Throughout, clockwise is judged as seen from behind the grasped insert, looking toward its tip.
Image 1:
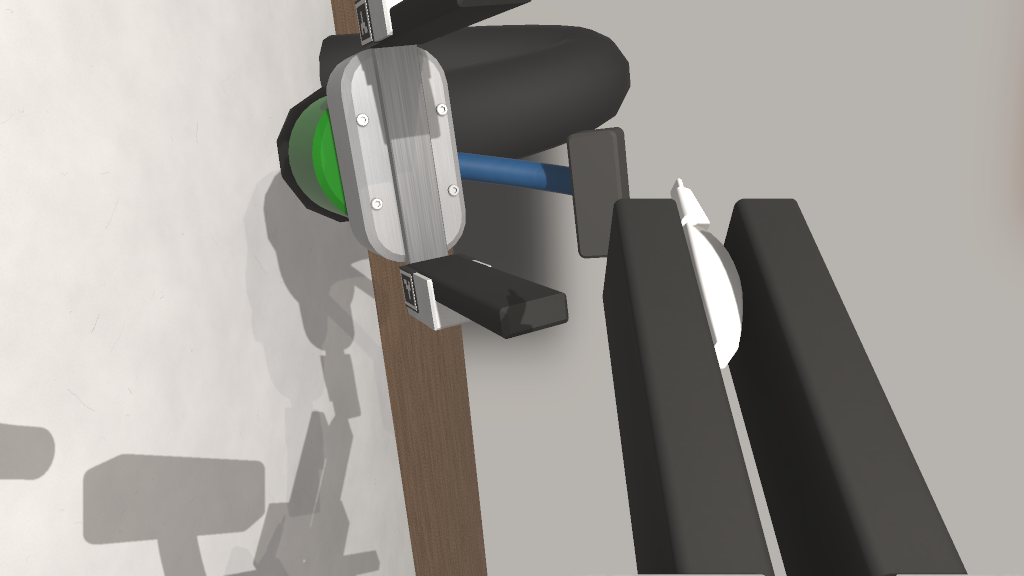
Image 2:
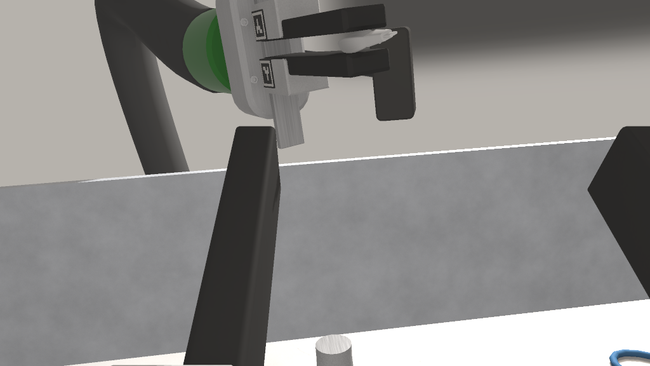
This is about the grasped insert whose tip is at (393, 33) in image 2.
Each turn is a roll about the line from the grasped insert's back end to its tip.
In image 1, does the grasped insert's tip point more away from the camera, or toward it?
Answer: away
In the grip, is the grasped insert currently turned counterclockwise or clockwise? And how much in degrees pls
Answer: 18° clockwise
